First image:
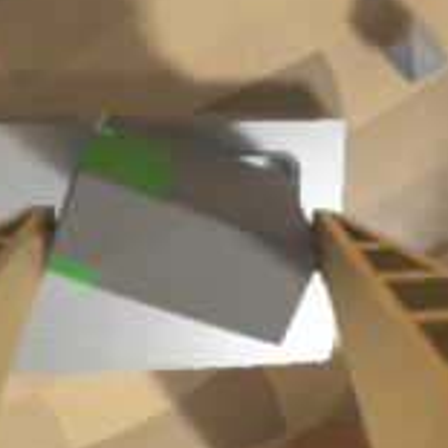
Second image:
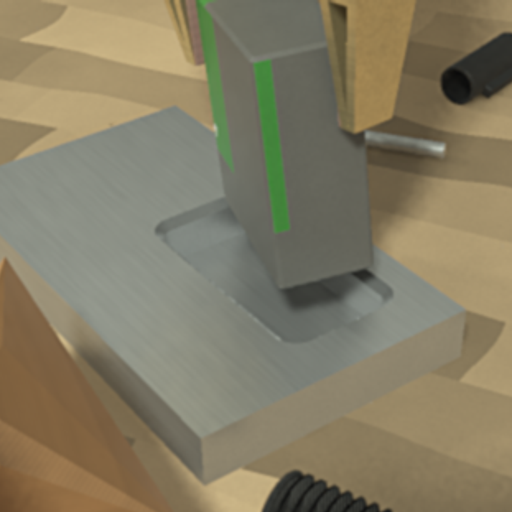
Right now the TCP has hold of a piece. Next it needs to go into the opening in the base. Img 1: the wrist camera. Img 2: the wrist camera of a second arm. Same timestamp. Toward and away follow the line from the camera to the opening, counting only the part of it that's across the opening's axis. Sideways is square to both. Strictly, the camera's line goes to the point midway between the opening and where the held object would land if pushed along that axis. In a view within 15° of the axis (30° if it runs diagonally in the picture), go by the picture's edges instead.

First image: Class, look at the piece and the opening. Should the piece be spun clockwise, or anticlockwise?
anticlockwise
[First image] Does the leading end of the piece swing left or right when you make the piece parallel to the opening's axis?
Left
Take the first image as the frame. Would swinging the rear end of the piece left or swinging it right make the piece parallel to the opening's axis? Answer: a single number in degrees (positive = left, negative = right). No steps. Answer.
-8
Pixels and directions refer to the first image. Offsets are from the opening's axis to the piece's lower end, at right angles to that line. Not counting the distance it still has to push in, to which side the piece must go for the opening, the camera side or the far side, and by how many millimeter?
To the far side, 8.3 mm.
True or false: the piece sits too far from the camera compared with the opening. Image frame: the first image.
False
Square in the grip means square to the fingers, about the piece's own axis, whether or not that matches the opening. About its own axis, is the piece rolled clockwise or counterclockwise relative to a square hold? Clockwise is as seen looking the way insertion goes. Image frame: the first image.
Clockwise
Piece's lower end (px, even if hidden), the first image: [183, 183]
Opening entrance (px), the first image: [188, 212]
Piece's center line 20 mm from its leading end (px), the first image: [183, 210]
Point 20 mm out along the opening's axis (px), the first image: [200, 238]
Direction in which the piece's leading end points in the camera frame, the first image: [0.02, -0.15, 0.99]
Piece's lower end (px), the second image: [294, 231]
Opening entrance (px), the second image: [269, 260]
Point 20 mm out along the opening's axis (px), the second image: [268, 181]
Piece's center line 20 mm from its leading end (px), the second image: [285, 148]
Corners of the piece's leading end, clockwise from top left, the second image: [228, 199], [305, 181], [371, 267], [282, 289]
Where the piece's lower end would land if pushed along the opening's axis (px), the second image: [294, 244]
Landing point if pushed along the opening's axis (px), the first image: [182, 179]
